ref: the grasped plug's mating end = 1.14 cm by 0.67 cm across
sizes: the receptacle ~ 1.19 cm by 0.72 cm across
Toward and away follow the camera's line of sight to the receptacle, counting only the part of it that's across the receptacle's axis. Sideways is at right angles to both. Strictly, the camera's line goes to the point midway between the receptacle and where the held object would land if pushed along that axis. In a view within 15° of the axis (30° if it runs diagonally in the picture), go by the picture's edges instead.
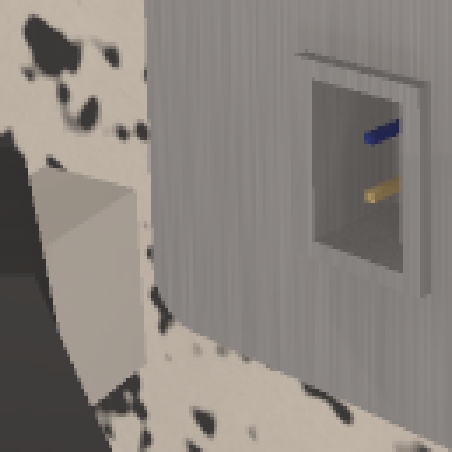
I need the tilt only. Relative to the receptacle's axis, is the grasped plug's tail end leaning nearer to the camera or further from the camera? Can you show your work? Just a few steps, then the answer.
If it were straight, the grasped plug would be seen about 51° from end-on
It's seen about 44° from end-on
Its tail end leans 51 - 44 = 7° nearer to the camera, so its leading end points further from the camera
=> Nearer

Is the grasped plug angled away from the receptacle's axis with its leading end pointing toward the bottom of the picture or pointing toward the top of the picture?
Up

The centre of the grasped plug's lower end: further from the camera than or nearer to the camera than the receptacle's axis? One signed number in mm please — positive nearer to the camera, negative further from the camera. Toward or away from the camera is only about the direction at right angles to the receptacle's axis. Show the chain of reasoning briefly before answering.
Leading end at (98, 261), receptacle at (355, 174)
Gap along the axis ≈ 21.3 mm
Pushed straight in, it lands at (316, 166)
Its miss has a component of 31.6 px further from the camera
Scale that way ≈ 10.87 px/mm
Offset = 31.6 / 10.87 = 2.9 mm
=> -2.9
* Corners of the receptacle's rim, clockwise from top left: (311, 78), (401, 102), (402, 273), (313, 240)
